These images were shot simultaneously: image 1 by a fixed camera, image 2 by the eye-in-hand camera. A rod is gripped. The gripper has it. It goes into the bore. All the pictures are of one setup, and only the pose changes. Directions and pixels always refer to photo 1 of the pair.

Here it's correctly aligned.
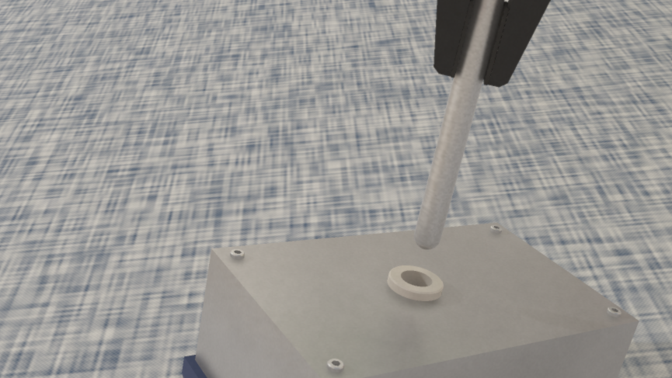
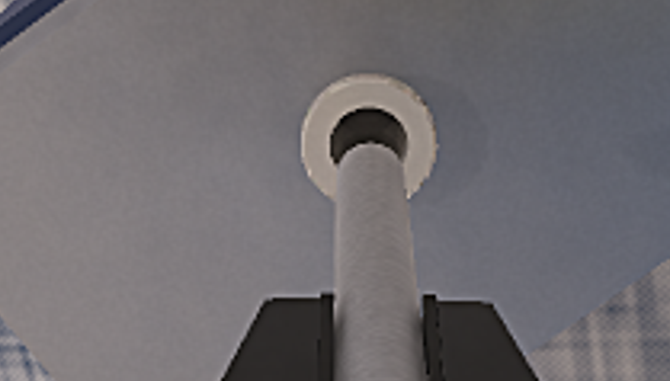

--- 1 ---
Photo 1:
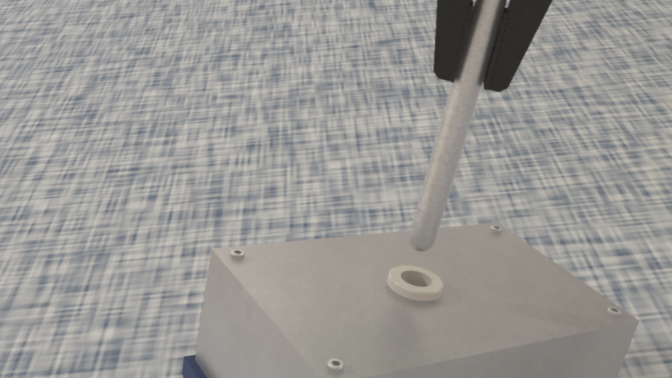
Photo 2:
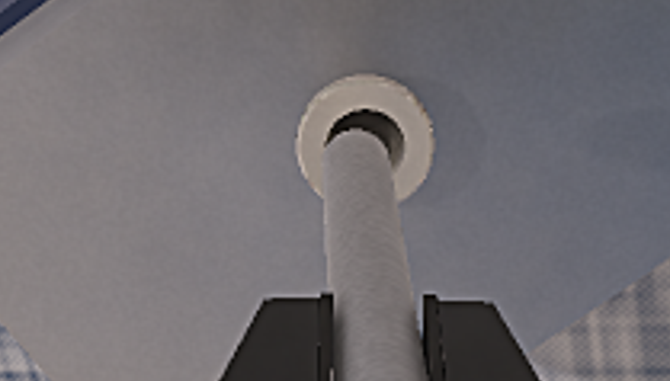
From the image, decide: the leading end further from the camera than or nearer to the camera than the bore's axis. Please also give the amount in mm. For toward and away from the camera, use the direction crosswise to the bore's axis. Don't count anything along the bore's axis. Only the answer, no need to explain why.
1.6 mm further

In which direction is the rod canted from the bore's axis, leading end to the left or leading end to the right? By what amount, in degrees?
2° left

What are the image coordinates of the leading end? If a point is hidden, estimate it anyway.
[418, 249]

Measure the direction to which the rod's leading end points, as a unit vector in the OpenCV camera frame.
[-0.23, 0.89, 0.39]

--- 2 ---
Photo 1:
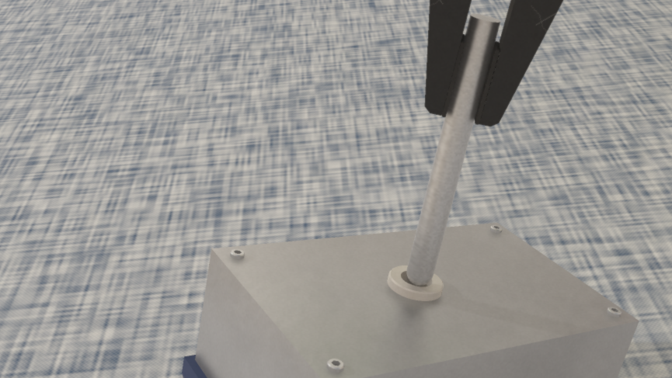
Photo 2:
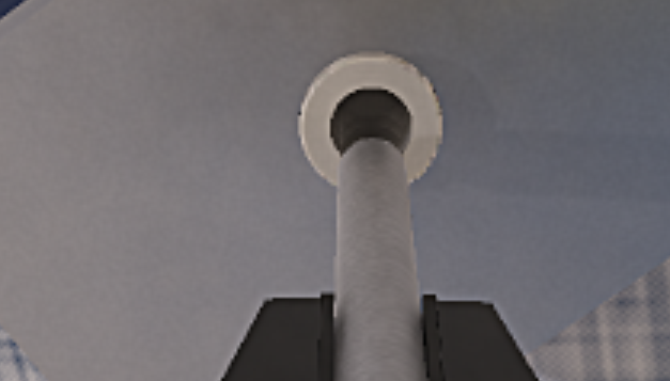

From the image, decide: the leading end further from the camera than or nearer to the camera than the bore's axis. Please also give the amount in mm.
4.0 mm nearer

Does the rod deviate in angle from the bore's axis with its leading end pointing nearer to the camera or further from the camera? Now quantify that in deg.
1° further

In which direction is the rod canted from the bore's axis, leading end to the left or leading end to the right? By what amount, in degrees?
0°

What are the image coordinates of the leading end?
[417, 283]

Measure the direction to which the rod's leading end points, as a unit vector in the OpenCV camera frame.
[-0.20, 0.90, 0.40]
